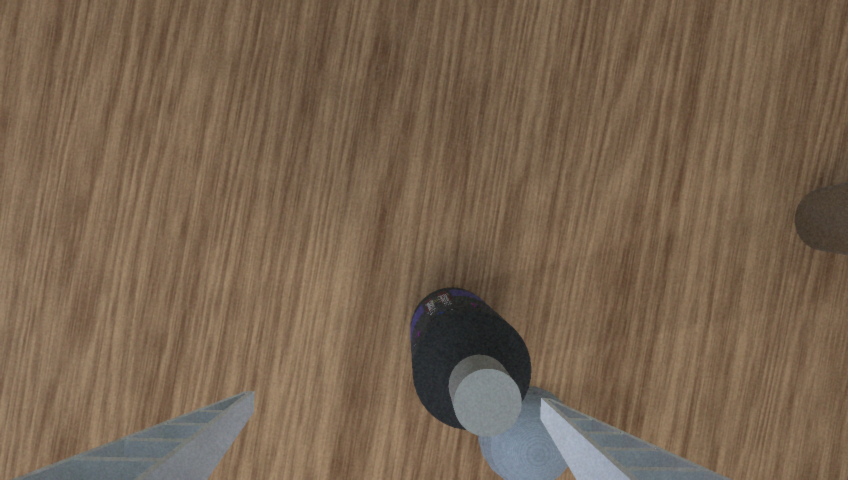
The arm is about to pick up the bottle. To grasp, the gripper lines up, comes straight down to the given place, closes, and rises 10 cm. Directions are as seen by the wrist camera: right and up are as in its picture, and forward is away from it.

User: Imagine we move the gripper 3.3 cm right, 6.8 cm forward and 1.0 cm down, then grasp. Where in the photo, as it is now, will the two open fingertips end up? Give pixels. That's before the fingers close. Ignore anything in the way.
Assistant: (379, 375) and (578, 380)

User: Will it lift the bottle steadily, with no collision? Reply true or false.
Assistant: true
